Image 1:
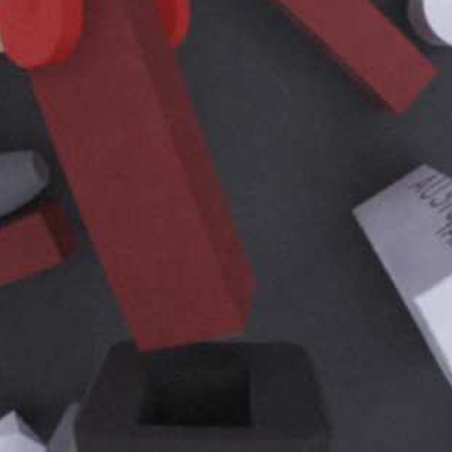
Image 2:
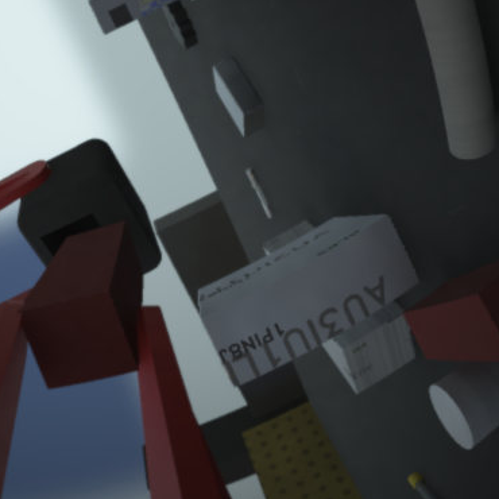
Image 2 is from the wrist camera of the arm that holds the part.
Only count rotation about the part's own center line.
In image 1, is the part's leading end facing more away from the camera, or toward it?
Away
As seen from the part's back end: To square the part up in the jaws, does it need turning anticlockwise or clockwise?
Clockwise
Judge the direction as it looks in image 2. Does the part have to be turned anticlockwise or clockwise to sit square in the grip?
Clockwise
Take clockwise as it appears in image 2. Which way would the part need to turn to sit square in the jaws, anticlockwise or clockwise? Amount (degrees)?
Clockwise, 20°
